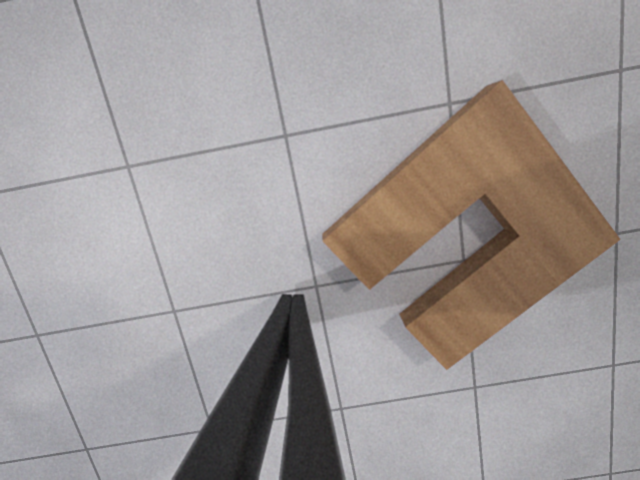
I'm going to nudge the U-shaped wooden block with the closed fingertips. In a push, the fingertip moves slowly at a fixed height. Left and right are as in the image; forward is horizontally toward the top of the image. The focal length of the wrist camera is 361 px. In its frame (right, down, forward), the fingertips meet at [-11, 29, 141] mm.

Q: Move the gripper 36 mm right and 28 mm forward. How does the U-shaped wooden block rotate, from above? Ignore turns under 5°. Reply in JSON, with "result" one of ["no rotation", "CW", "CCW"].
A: {"result": "CW"}
